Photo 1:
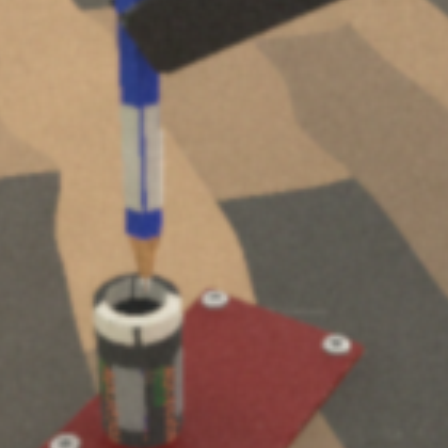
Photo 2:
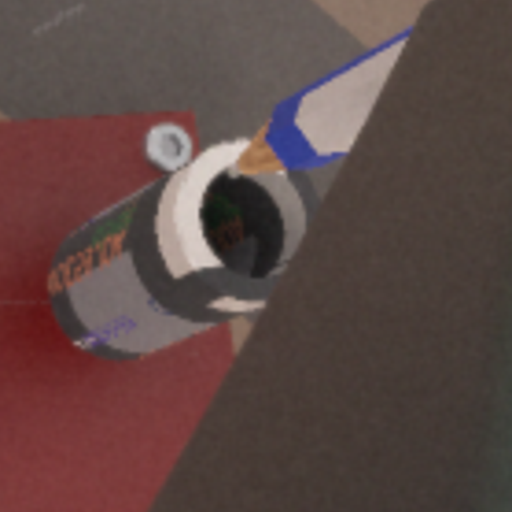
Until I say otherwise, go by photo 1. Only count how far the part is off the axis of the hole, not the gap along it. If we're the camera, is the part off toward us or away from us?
toward us
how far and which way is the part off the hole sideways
2 mm right
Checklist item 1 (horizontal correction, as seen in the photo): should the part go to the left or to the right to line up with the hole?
Left
